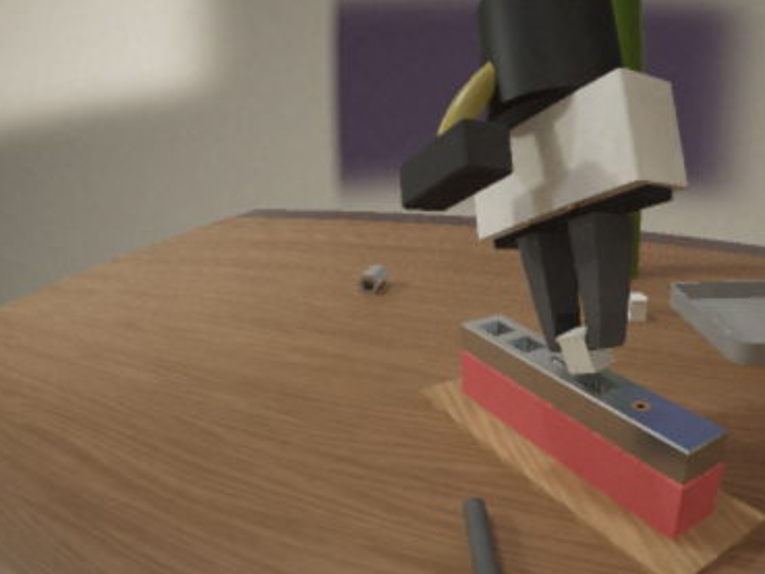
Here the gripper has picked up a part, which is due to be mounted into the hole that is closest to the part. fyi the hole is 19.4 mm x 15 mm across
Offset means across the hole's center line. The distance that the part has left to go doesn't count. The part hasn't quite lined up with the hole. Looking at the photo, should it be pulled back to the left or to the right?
It should be pulled back to the right.
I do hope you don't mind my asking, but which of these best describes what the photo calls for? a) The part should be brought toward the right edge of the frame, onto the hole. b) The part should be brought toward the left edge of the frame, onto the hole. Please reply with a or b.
a
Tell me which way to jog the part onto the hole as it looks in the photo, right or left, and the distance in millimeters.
Right, 3 millimeters
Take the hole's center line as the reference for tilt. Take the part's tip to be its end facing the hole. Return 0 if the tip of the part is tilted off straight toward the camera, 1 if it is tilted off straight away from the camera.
0
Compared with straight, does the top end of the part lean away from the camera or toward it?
away
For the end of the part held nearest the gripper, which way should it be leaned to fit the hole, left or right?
right
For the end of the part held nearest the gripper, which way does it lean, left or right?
left
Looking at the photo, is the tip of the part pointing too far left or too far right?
It's pointing too far right.
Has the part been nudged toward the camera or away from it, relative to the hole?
Away from it
